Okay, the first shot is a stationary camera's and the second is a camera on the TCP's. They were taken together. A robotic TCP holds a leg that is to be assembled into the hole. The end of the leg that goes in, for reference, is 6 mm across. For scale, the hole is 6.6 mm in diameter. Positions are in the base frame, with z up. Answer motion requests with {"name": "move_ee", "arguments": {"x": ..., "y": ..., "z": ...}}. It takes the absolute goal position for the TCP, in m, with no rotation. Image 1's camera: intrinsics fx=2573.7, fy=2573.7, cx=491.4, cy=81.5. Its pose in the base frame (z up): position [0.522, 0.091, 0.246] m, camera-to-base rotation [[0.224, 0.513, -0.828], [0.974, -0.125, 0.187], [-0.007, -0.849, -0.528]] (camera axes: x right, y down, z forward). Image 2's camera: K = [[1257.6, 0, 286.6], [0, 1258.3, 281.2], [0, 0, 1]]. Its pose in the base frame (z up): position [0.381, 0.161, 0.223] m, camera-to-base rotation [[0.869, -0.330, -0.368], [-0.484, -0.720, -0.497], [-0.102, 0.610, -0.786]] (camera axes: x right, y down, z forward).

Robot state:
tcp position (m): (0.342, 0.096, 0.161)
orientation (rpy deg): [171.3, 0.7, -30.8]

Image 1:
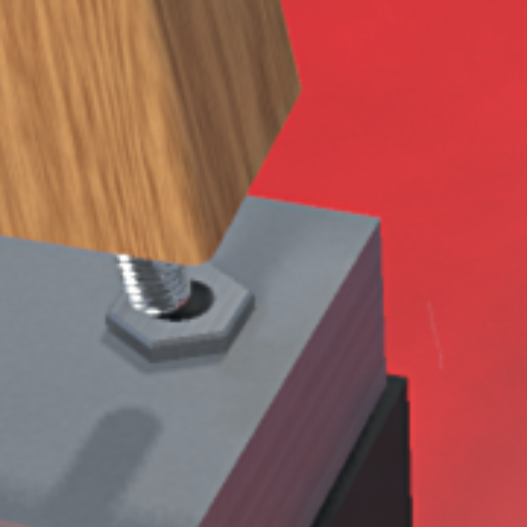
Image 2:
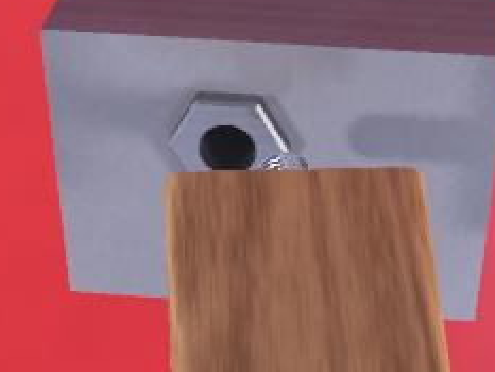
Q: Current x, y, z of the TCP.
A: (0.342, 0.096, 0.161)
